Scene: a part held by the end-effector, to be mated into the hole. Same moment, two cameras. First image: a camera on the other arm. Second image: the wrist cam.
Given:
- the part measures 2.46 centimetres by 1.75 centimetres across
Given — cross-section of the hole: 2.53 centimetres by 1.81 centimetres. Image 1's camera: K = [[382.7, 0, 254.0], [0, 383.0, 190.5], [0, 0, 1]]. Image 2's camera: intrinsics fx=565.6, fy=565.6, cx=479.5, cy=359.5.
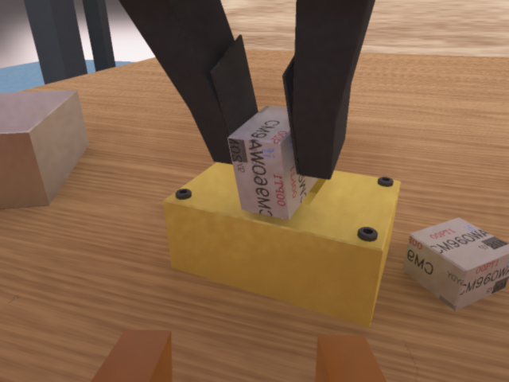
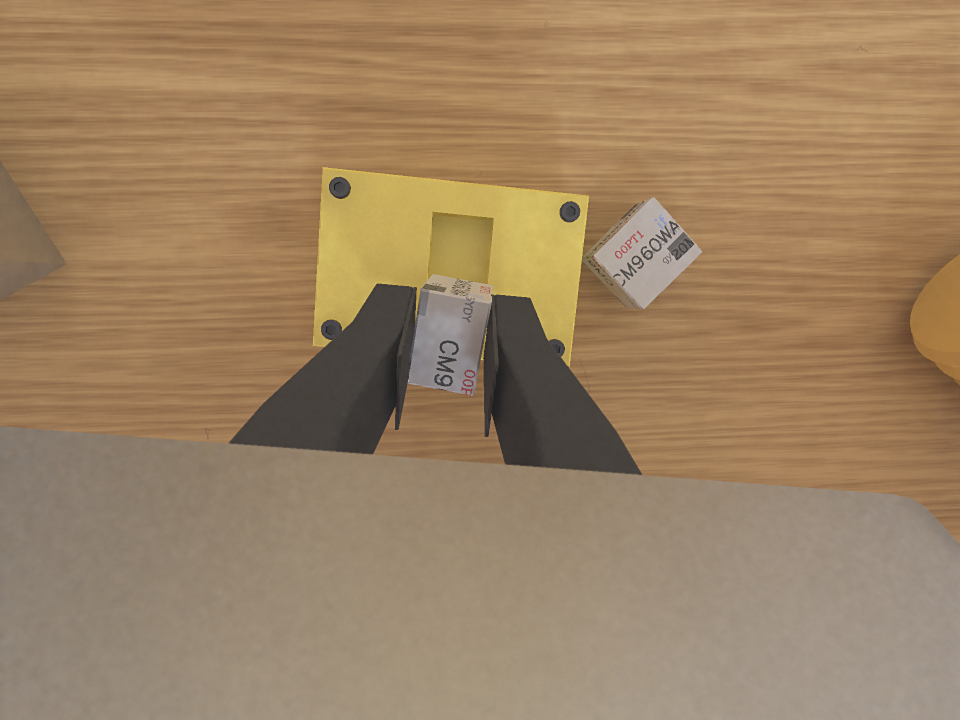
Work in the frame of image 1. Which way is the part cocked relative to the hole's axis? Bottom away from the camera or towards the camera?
away
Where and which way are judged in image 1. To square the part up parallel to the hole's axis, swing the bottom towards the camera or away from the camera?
towards
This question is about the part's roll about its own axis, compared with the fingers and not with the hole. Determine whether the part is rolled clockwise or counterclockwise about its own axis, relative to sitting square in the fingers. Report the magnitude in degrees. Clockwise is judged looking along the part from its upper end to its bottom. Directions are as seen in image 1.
4.8 deg clockwise
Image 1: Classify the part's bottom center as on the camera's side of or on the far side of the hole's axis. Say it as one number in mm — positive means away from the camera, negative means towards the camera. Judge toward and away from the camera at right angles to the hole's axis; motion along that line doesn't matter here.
-18
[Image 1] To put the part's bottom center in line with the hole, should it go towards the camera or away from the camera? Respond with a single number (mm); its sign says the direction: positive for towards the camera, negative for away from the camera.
-18
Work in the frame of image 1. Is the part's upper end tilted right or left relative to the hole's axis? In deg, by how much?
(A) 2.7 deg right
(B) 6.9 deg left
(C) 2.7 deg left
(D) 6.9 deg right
B
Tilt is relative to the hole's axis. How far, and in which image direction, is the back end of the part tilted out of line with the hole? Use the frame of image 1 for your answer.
6.9° to the left
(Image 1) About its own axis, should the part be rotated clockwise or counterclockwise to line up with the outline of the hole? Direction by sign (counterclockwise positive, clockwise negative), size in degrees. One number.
+5.0
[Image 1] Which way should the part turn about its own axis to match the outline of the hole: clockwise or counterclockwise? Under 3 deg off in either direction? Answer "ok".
counterclockwise
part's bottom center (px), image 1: [281, 195]
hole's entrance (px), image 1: [296, 186]
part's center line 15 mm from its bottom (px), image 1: [276, 157]
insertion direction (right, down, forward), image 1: [0.01, 0.89, 0.45]
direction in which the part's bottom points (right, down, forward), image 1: [0.14, 0.83, 0.54]
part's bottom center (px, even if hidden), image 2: [455, 320]
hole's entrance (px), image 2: [459, 258]
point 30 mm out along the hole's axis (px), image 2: [462, 252]
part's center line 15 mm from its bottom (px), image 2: [451, 332]
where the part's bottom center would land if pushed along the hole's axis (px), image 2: [455, 319]
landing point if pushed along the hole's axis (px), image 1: [280, 207]
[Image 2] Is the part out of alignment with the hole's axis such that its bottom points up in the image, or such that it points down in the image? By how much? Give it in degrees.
8.3 deg up
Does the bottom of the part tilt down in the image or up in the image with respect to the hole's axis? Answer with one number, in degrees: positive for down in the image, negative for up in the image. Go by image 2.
-8.3
